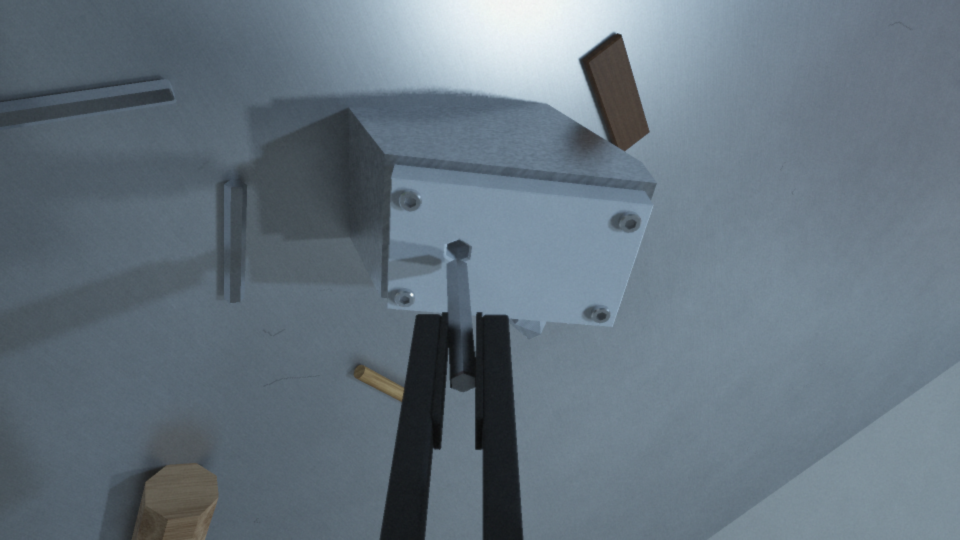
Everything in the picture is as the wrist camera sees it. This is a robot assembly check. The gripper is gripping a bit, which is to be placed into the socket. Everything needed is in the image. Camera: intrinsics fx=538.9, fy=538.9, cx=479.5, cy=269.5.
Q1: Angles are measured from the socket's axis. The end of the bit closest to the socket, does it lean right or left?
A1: It leans left.
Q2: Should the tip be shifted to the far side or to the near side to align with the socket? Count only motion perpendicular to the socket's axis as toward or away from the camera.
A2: near side
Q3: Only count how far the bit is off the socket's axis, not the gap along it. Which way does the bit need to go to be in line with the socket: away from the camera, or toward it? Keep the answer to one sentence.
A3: It needs to go toward the camera.
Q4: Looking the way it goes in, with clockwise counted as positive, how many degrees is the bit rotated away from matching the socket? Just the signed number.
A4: -7
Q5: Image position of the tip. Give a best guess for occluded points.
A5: (456, 267)
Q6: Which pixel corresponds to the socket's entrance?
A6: (457, 251)
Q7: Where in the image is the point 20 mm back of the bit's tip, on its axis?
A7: (459, 311)
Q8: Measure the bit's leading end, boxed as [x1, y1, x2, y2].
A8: [447, 259, 465, 275]
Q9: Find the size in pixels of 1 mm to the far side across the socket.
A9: 3.0
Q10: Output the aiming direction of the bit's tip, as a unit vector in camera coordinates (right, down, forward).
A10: [-0.07, -0.56, 0.83]
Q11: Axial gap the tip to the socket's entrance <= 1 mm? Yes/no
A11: no
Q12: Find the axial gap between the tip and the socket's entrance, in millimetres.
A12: 4
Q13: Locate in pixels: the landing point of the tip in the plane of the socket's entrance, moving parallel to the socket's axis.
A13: (456, 259)
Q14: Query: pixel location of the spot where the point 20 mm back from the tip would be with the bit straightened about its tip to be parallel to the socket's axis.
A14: (455, 311)
